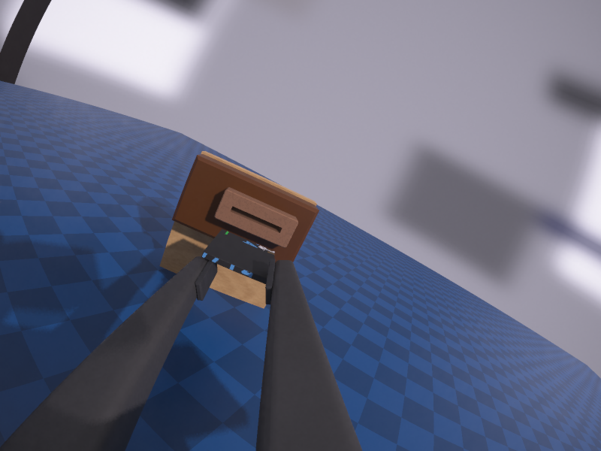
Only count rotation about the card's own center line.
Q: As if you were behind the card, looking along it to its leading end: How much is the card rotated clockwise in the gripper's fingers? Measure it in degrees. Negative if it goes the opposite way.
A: 23
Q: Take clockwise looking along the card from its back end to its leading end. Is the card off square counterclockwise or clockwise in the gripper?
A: Clockwise
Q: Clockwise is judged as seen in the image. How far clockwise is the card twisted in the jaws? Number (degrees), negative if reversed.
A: 23
